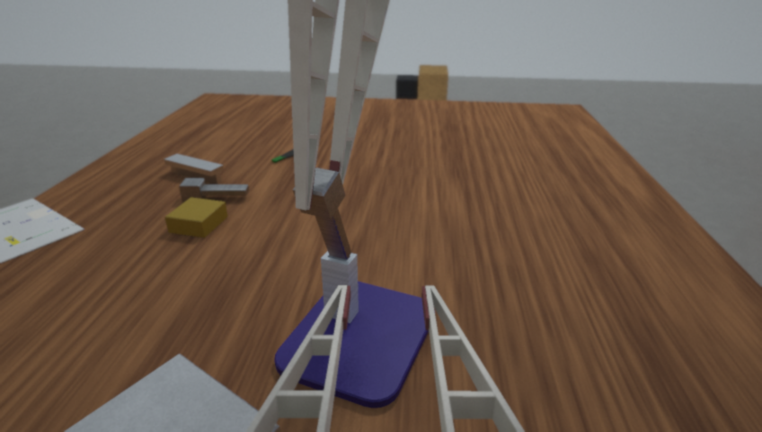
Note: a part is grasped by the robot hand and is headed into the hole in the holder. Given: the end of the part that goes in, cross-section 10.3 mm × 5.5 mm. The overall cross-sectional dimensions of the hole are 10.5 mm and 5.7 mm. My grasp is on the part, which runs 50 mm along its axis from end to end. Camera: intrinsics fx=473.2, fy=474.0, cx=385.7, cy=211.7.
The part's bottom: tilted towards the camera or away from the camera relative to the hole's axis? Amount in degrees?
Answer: 18 degrees away

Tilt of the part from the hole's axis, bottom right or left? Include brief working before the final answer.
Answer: Bottom at (340, 253)
50 mm back along its center line: (315, 179)
If it were straight, that would be at (335, 156)
The difference has a component of 21.0 px left
At about 2.4 px/mm, that's 21.0 / 2.4 = 8.8 mm
Its upper end leans asin(8.8 / 50) = 10° that way, so its bottom points right
Final answer: right
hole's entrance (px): (339, 256)
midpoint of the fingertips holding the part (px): (318, 205)
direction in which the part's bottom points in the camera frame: [0.13, 0.67, 0.73]
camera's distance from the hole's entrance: 23.4 cm
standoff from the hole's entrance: 2.8 mm
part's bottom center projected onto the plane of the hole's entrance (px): (340, 258)
